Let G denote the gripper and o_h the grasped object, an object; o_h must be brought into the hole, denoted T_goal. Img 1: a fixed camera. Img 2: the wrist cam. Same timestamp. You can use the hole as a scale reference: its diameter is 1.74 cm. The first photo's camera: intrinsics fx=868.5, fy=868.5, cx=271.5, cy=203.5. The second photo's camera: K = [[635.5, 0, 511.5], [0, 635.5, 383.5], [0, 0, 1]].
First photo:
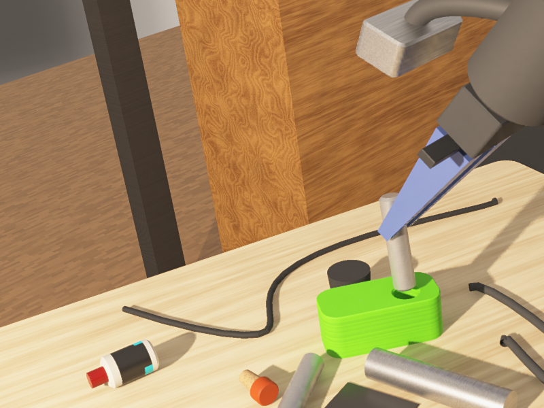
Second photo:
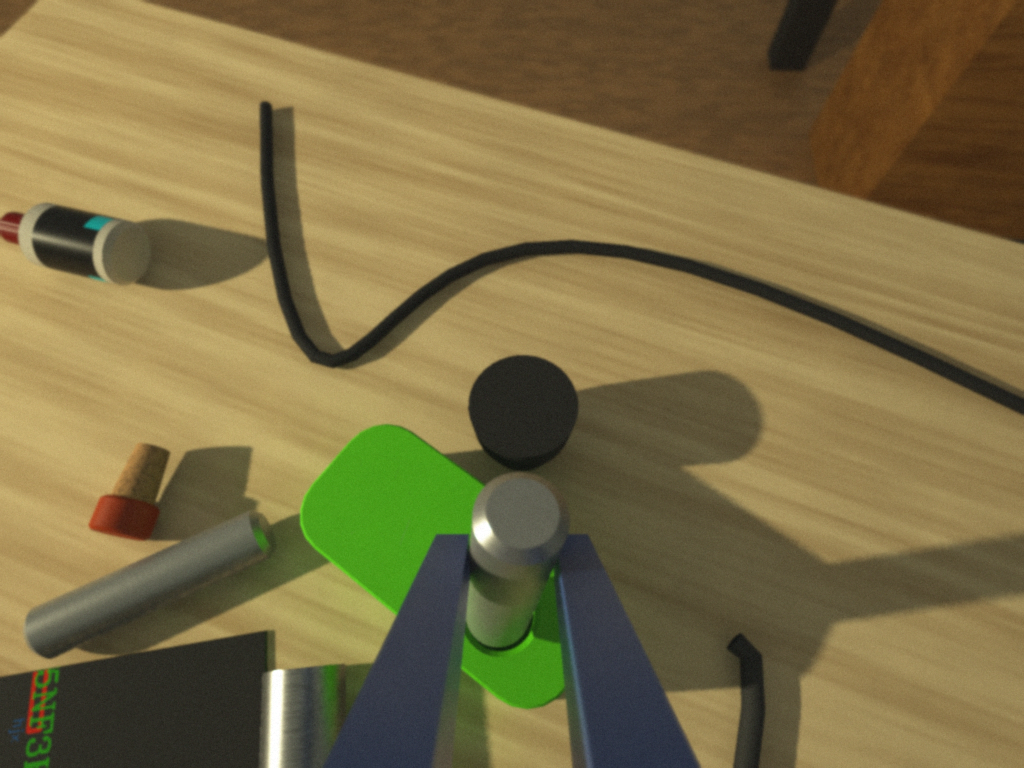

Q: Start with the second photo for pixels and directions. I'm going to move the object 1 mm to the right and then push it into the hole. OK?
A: No. Swing the object's tail end 4 degrees to the left and 9 degrees toward the bottom of the picture, pivoting on its lower end. Then make that move, and slide it straight in.
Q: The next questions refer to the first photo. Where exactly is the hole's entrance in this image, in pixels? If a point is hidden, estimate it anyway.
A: (405, 291)
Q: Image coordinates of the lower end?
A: (405, 288)
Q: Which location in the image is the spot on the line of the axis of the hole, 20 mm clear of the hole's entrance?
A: (403, 266)
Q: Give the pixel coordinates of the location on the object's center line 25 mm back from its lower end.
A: (399, 254)
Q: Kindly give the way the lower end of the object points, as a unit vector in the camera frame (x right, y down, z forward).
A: [0.19, 0.95, 0.26]
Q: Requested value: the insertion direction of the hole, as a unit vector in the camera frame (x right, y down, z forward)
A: [0.14, 0.90, 0.42]
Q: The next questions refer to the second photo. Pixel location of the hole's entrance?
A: (500, 613)
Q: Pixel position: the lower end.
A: (497, 614)
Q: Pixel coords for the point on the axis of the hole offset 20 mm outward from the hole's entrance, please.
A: (498, 607)
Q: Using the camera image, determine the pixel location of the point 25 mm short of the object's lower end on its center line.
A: (504, 587)
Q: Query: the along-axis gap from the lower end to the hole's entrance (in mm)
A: 3
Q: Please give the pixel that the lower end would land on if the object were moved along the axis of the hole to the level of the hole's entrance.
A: (497, 615)
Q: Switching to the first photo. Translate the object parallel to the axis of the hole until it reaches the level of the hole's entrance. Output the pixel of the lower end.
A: (405, 292)
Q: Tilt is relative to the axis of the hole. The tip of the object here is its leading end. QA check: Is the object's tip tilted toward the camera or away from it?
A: The tip is tilted 9° toward the camera.
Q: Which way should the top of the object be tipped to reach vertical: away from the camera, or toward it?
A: toward
